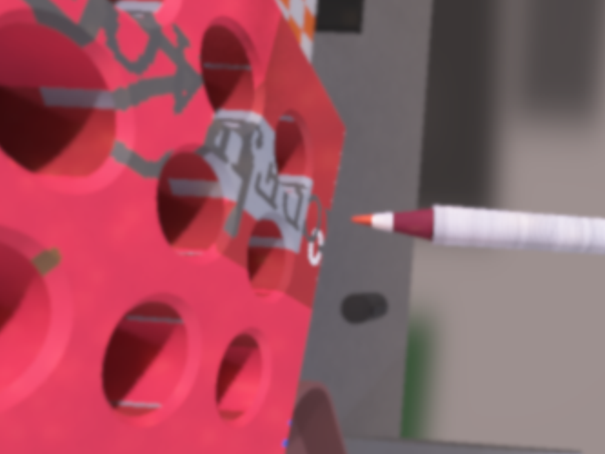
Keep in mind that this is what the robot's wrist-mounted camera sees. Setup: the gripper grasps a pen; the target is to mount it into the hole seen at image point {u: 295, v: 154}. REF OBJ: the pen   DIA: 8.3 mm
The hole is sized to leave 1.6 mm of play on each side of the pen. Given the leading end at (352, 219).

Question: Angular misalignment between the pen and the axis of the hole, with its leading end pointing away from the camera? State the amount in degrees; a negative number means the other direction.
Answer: -16.5
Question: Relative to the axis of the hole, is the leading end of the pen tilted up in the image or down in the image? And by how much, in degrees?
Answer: up, 1.6°
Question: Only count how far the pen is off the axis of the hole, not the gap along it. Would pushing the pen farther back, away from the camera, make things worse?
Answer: Yes
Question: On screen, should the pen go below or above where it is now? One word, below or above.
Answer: above
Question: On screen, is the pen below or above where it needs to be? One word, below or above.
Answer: below
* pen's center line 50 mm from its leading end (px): (572, 234)
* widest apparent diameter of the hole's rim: 76 px
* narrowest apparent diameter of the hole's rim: 34 px
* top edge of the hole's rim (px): (294, 116)
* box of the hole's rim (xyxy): [276, 115, 311, 192]
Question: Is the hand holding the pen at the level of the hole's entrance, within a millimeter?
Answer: yes
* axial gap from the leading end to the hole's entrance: 0.3 mm
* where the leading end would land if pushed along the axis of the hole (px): (350, 219)
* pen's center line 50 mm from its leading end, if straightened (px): (589, 232)
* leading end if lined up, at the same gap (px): (297, 154)
